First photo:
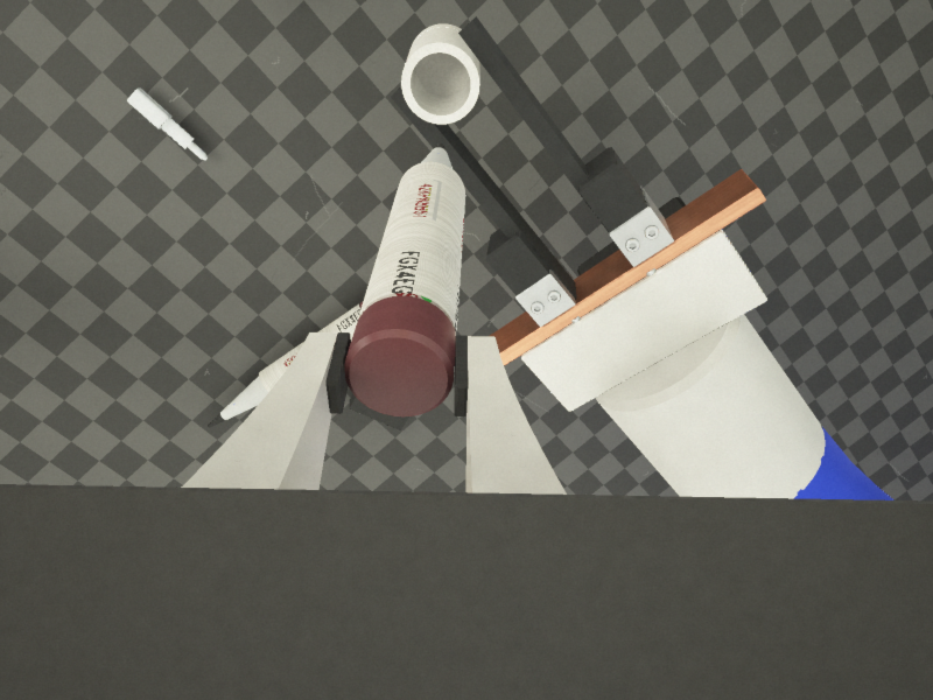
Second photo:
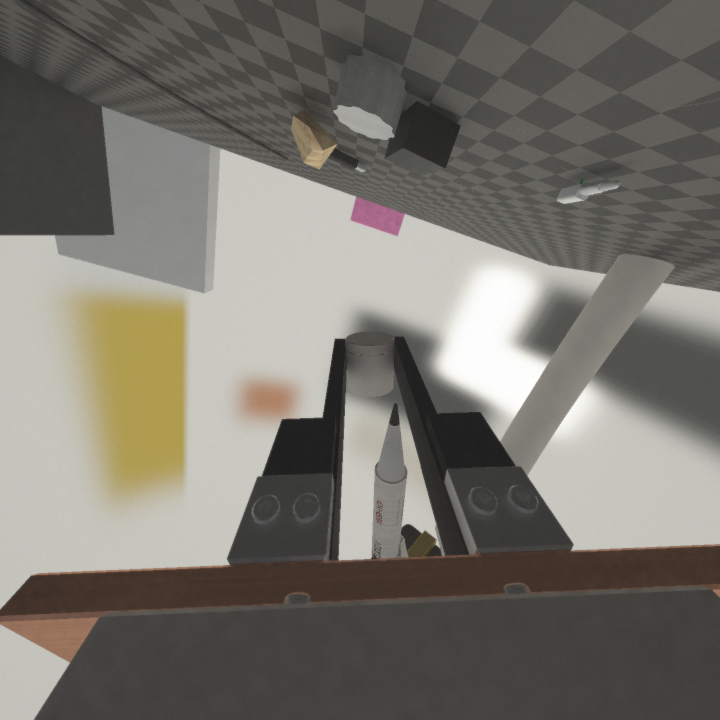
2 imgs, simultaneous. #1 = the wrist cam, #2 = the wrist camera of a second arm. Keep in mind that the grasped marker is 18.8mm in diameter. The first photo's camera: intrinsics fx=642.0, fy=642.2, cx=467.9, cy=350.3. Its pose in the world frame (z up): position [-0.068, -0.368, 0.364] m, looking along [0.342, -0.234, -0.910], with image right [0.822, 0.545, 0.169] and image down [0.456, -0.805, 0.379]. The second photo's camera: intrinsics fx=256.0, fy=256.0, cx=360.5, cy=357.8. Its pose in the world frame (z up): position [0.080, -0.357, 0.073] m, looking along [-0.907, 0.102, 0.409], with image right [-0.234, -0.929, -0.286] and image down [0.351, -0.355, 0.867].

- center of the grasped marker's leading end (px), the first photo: x=440, y=145
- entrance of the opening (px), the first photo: x=440, y=85
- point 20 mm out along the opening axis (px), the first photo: x=437, y=104
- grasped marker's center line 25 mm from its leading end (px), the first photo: x=436, y=170
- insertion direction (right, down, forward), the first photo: [0.01, -0.62, 0.79]
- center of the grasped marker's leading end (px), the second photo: x=395, y=404
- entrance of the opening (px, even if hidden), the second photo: x=370, y=385
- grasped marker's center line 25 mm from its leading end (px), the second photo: x=392, y=443
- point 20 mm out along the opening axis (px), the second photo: x=370, y=416
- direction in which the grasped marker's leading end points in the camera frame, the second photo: [0.01, -0.92, -0.40]
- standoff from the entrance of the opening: 4 mm
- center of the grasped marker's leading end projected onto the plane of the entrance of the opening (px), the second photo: x=395, y=397
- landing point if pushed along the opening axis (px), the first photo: x=441, y=141

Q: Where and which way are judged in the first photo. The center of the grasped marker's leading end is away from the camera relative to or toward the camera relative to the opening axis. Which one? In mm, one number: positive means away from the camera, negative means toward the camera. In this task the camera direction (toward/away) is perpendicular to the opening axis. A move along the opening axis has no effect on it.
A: 18

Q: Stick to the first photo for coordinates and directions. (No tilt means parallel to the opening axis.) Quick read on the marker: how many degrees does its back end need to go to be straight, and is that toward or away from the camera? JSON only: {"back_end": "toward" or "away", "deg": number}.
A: {"back_end": "away", "deg": 3}

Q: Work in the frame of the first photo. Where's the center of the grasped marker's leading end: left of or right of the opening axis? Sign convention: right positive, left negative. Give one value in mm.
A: 3

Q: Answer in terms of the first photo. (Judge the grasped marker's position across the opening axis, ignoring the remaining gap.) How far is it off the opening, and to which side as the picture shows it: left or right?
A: 3 mm to the right
